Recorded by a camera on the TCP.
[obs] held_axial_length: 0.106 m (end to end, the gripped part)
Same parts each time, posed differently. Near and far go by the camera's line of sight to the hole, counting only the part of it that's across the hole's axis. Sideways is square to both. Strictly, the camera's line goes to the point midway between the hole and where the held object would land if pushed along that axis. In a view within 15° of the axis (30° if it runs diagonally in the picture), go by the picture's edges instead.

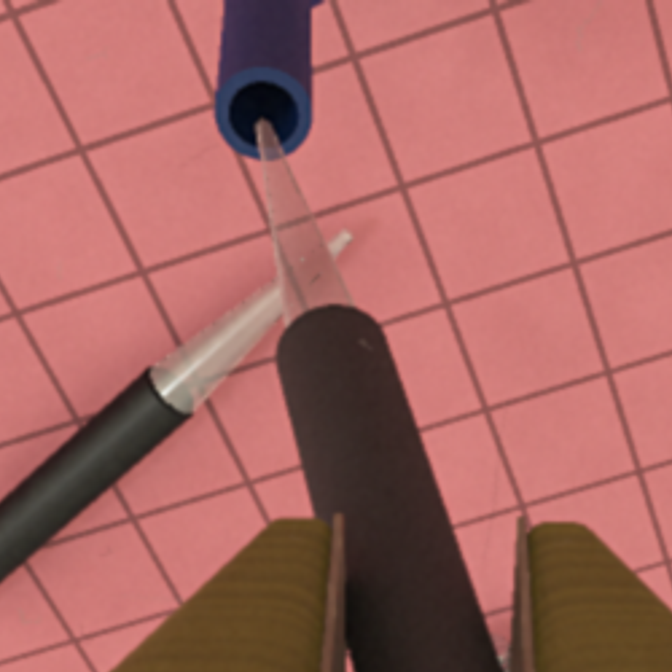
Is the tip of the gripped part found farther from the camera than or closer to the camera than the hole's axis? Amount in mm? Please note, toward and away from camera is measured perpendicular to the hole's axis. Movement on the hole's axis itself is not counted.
Closer, 2.6 mm
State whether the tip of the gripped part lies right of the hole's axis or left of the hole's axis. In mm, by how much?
0.0 mm
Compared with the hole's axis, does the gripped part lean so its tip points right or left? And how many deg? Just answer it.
Left, 8°
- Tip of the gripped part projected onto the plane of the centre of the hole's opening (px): (264, 93)
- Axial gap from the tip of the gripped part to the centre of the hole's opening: 9.0 mm

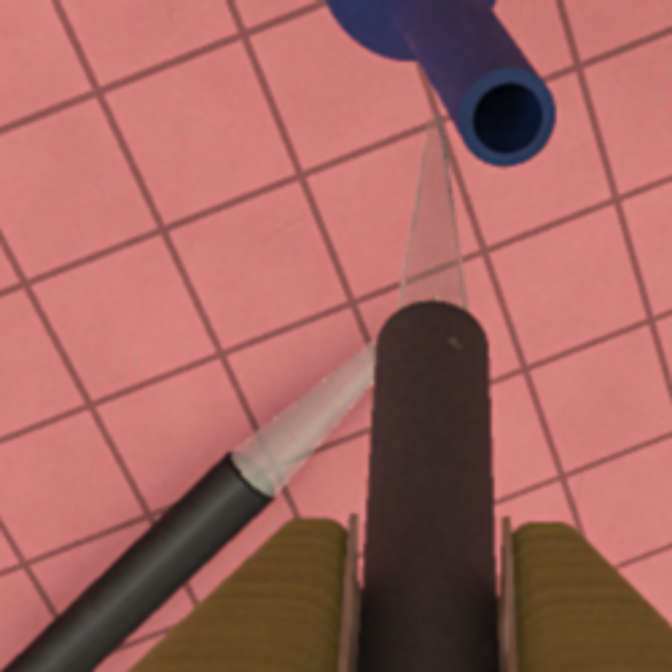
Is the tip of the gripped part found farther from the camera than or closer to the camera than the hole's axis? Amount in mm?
Closer, 4.6 mm
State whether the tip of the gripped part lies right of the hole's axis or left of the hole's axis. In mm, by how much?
Left, 7.2 mm
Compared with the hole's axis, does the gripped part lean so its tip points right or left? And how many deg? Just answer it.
Right, 12°
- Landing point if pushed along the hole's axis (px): (435, 118)
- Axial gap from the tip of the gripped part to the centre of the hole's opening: 0.3 mm

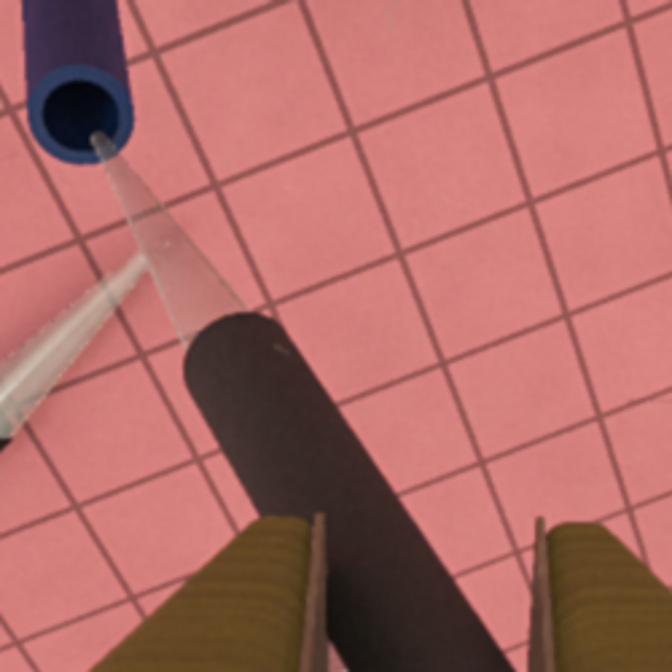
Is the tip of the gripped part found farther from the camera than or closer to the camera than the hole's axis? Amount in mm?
Farther, 2.5 mm
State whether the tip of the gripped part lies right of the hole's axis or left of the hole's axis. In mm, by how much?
Right, 1.6 mm
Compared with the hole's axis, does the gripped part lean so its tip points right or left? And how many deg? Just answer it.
Left, 12°
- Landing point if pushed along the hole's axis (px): (98, 136)
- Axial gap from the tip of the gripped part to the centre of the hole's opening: 0.3 mm

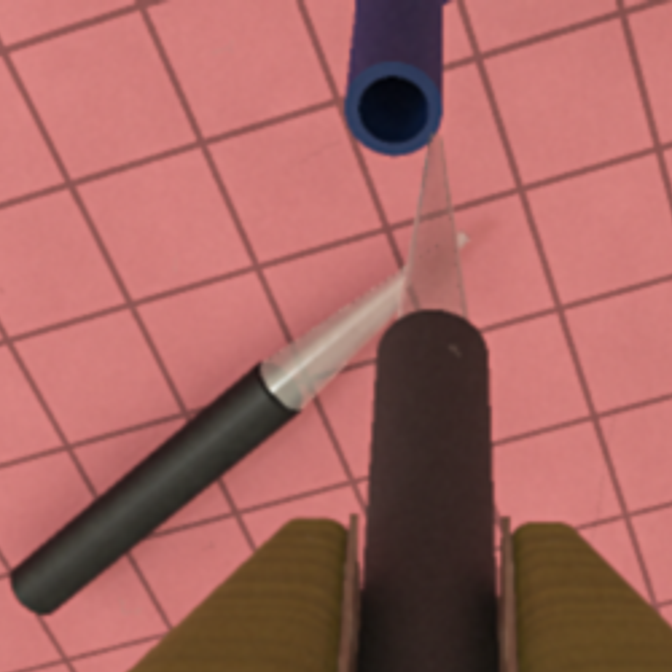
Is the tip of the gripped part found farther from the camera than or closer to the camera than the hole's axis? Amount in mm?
Farther, 0.9 mm
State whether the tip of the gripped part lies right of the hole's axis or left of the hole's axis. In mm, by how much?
Right, 5.0 mm
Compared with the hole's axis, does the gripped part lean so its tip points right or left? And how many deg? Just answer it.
0°
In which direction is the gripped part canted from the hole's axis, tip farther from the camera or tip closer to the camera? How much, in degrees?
Farther, 1°
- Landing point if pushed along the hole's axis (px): (436, 119)
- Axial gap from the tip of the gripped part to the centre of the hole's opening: 5.3 mm

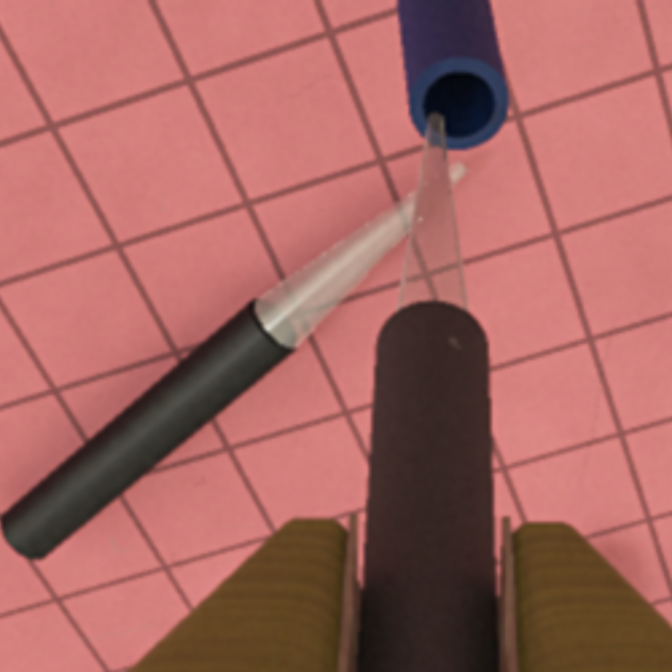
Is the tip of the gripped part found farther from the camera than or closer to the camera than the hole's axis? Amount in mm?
Farther, 1.3 mm
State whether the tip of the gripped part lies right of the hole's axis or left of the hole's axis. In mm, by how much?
Left, 2.9 mm
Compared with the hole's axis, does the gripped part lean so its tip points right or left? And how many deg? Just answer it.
Right, 3°
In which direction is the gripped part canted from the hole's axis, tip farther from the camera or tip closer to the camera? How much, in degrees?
Farther, 6°
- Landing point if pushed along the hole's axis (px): (435, 118)
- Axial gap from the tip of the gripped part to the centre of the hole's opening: 0.2 mm

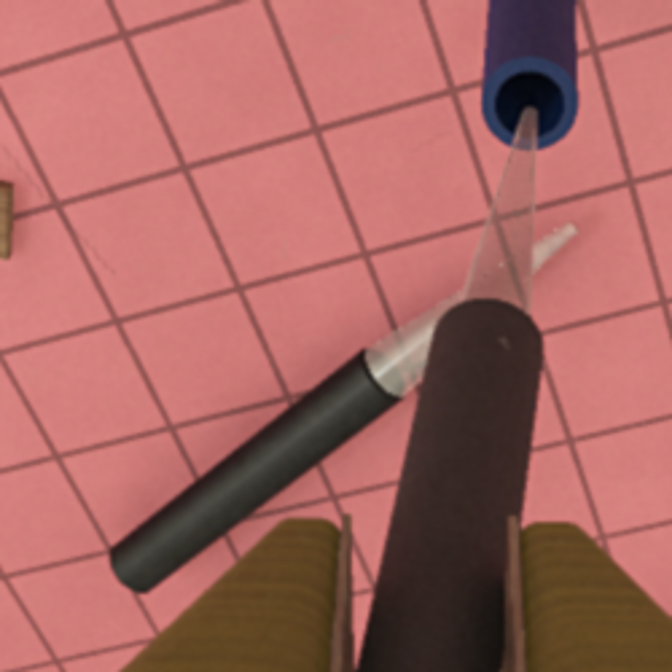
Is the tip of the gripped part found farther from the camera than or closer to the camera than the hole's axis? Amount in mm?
Closer, 2.1 mm
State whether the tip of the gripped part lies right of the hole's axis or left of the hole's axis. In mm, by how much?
Right, 0.1 mm
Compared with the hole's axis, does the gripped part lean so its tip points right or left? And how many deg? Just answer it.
Right, 4°
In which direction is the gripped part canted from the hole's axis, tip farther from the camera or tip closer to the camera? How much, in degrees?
0°
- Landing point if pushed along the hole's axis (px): (530, 87)
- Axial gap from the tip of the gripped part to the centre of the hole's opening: 7.2 mm

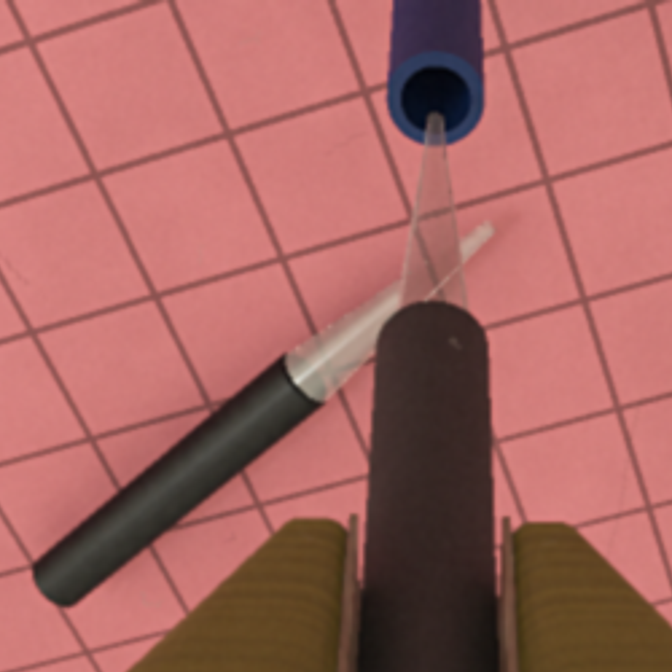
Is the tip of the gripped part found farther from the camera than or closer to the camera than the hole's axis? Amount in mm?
0.0 mm
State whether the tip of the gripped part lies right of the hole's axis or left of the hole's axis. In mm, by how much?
0.0 mm
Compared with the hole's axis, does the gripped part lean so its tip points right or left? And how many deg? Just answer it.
0°
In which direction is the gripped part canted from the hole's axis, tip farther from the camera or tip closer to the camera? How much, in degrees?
0°
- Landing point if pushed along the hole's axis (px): (435, 100)
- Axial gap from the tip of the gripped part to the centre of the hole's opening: 5.4 mm

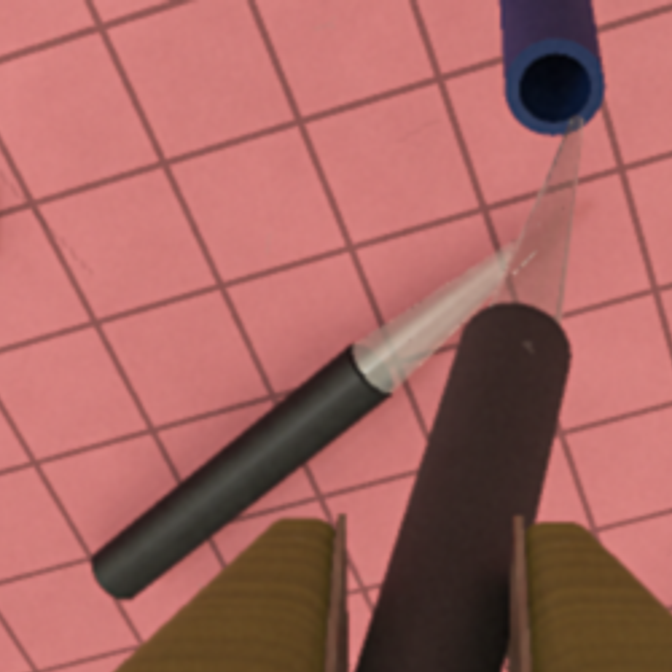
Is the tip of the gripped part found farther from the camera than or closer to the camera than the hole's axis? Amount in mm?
Farther, 3.1 mm
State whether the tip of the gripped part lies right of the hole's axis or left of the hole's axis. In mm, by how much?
Right, 2.1 mm
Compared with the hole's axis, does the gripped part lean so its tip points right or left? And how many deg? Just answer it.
Right, 10°
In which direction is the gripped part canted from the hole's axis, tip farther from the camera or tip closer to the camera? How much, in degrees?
Farther, 2°
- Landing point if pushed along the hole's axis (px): (575, 111)
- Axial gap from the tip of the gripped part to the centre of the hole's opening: 2.9 mm
